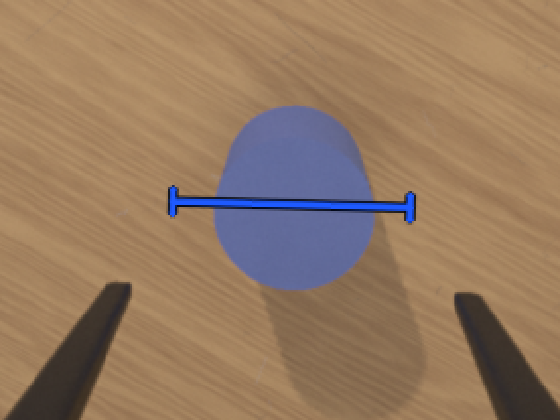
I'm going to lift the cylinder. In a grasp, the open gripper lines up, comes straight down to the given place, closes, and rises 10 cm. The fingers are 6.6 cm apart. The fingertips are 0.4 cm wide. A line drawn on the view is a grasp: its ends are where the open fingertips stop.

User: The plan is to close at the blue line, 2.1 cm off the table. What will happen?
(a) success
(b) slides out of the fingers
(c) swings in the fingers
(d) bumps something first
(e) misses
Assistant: a
